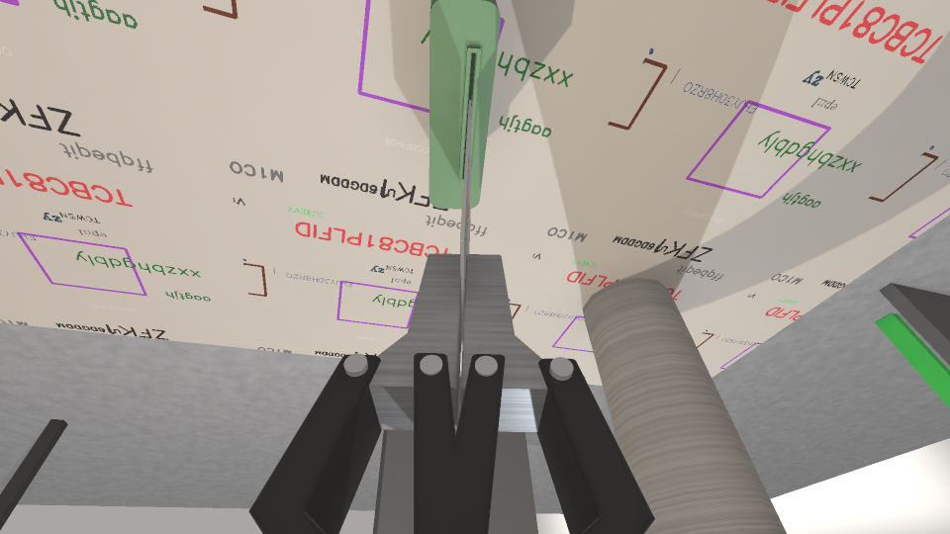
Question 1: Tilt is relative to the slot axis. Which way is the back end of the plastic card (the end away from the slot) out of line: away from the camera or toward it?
Toward it

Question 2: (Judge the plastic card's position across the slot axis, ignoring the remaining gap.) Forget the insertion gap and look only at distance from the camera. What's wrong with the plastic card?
Too far from the camera.

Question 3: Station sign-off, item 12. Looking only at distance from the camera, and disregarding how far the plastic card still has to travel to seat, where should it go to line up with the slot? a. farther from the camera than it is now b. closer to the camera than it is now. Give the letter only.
b

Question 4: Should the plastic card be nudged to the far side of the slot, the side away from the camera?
No

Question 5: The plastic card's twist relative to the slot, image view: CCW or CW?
CCW

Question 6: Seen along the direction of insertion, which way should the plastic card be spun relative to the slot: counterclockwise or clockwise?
It should be spun clockwise.

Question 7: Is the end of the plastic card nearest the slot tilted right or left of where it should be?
right
